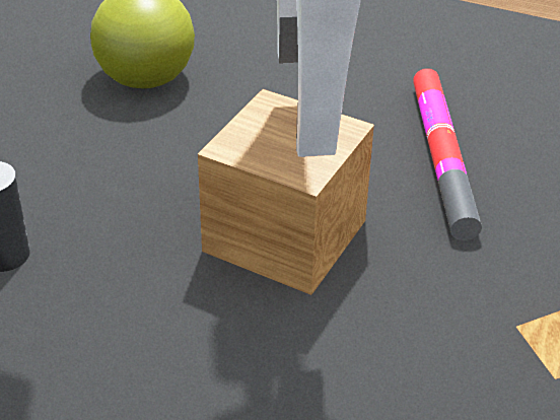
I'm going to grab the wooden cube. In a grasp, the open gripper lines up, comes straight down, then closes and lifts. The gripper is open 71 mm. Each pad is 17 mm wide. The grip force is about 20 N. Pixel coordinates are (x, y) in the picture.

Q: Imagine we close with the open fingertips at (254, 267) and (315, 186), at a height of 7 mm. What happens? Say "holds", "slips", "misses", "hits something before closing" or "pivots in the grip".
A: holds
